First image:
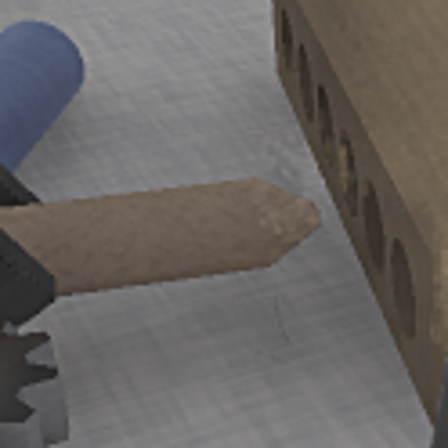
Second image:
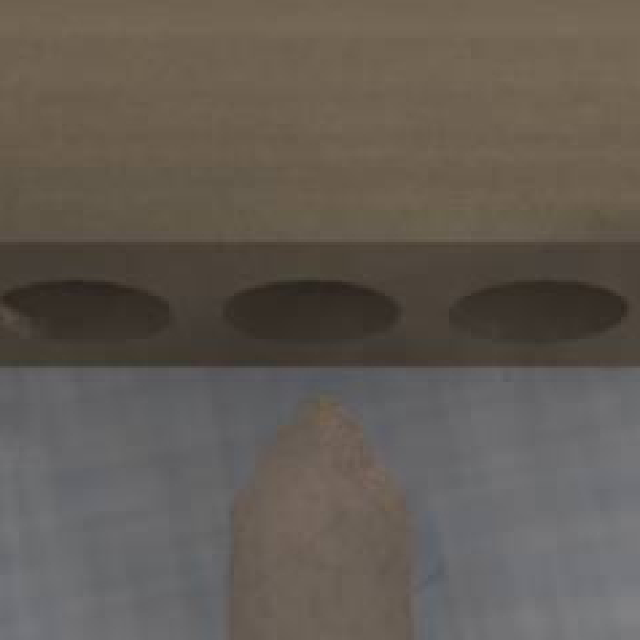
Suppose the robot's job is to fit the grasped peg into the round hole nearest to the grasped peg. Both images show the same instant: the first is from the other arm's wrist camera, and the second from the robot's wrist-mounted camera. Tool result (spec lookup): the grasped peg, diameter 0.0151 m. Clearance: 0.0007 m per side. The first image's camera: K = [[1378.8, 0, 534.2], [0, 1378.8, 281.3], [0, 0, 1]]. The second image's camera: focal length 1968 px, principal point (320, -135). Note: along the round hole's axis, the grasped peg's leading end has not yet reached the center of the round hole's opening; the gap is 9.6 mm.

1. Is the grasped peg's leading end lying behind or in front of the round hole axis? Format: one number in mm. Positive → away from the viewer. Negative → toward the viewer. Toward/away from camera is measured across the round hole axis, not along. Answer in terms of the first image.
-2.8

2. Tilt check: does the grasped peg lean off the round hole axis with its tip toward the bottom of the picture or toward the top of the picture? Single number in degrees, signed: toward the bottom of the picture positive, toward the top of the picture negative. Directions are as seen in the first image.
0

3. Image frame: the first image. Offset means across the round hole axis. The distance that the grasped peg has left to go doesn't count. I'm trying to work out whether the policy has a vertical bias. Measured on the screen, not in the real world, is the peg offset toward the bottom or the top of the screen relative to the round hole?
Top

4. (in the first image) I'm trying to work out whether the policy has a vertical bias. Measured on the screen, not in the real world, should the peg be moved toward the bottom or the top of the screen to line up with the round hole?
Bottom
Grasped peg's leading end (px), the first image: (317, 215)
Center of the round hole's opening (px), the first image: (373, 227)
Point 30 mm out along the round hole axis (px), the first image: (196, 251)
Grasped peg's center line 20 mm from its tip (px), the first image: (196, 231)
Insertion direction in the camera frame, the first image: [0.95, -0.14, 0.29]
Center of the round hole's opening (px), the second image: (311, 313)
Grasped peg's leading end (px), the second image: (320, 403)
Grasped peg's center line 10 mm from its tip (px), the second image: (320, 520)
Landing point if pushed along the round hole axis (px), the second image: (320, 296)
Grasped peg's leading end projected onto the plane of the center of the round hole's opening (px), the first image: (374, 207)

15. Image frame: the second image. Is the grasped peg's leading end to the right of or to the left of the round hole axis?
Right
